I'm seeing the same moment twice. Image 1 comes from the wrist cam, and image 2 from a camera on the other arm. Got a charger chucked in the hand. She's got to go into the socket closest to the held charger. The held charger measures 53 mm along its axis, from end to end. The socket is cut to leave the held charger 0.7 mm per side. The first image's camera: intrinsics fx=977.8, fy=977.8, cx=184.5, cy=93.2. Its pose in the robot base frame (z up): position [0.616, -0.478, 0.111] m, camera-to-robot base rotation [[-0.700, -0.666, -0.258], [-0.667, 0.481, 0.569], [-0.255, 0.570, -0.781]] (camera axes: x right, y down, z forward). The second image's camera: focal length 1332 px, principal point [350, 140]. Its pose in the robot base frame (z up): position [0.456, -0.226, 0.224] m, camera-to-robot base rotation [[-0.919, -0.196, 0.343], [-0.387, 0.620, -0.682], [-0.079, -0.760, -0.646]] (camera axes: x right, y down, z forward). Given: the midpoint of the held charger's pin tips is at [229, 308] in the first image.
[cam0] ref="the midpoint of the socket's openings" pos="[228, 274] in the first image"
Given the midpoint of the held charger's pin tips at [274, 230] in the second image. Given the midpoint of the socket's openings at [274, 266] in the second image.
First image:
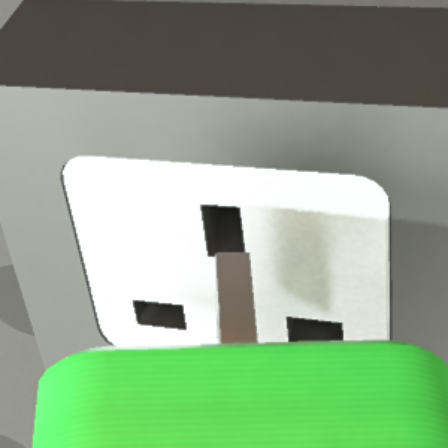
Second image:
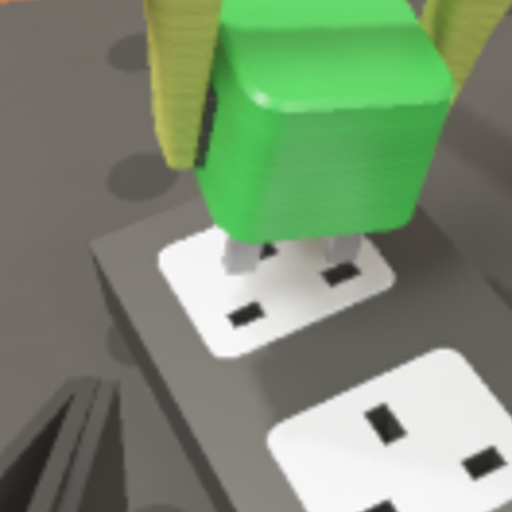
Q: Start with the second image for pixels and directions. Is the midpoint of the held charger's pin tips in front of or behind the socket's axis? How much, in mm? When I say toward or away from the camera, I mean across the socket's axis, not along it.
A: Behind, 2.6 mm

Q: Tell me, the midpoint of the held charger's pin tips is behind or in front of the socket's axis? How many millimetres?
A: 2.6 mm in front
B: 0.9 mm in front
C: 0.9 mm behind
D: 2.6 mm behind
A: D

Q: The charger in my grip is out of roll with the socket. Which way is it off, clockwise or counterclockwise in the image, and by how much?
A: Clockwise, by 8°.

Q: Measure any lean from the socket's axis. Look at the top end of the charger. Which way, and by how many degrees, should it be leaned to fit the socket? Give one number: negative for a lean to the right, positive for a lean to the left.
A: +17°

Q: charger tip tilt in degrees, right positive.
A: -17

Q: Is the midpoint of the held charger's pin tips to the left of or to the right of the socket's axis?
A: Right
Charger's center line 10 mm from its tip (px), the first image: [234, 379]
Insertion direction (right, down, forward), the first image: [0.25, -0.57, 0.78]
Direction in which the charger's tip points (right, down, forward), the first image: [-0.02, -0.67, 0.74]
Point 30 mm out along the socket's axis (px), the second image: [256, 160]
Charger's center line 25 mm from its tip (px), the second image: [297, 142]
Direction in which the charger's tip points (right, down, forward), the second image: [-0.22, 0.75, 0.63]
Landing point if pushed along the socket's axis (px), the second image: [278, 256]
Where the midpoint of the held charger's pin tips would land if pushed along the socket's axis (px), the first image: [242, 264]
